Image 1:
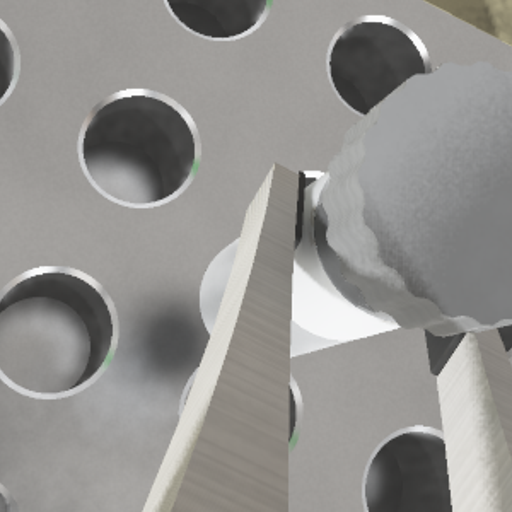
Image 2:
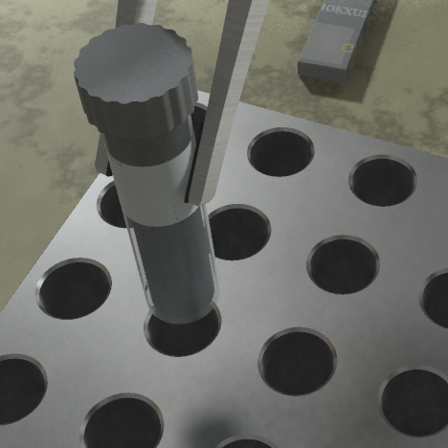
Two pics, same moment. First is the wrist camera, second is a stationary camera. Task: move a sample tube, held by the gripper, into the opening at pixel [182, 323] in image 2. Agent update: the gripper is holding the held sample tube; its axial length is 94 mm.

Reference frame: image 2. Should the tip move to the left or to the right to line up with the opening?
left

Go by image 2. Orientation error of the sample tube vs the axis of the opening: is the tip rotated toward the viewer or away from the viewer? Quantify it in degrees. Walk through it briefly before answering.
Tip at (183, 294)
50 mm back along its center line: (160, 185)
If it were straight, that would be at (160, 185)
The difference has a component of 0.0 px away from the viewer
At about 2.84 px/mm, that's 0.0 / 2.84 = 0.0 mm
Its back end leans asin(0.0 / 50) = 0° that way
Answer: 0°

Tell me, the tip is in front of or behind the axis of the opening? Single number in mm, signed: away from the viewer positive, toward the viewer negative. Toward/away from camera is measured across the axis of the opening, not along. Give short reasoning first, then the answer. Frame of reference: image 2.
Image 2: tip at (183, 294), opening at (182, 323)
Image 1: tip at (260, 299), opening at (242, 413)
Let g be the gap along the axis, d the offset away from image 2's camera, and s the offset to the right in image 2
s ≈ 2.2 mm
In image 2 it looks 8.1 mm out along the axis: 0.56 g + 0.83 d = 8.1
In image 1 it looks -18.7 mm across the axis (down is positive): 0.99 d + 0.13 s = -18.7
Solving: g = 42.9 mm, d = -19.2 mm
Answer: -19.2
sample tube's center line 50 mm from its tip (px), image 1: (349, 255)
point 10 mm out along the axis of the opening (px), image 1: (253, 411)
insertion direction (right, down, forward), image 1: [-0.32, 0.28, 0.91]
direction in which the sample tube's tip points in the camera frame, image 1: [-0.32, 0.28, 0.91]
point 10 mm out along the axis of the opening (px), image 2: (178, 306)
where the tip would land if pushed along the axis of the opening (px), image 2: (199, 369)
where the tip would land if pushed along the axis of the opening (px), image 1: (210, 324)
